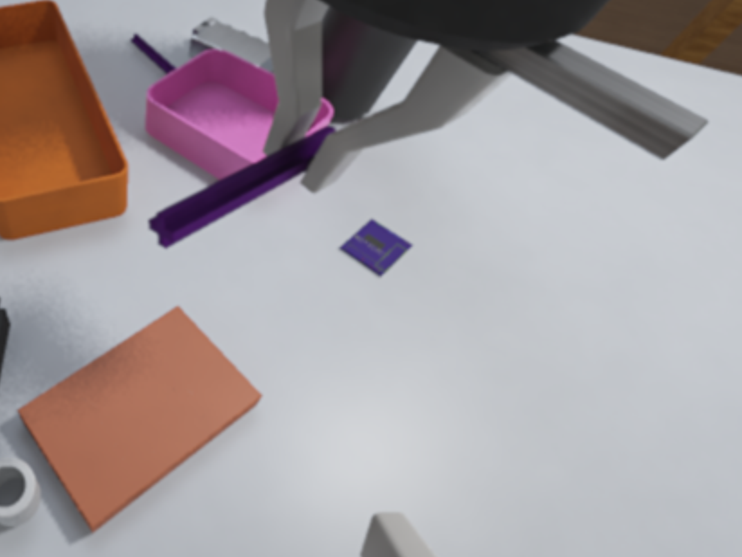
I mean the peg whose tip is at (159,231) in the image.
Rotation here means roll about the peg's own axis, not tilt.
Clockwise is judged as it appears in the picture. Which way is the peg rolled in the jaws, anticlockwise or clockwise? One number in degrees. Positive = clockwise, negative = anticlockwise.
-22.6
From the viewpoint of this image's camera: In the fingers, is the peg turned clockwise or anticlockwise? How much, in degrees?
anticlockwise, 22.6 deg
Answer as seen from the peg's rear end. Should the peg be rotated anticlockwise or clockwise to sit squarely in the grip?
anticlockwise
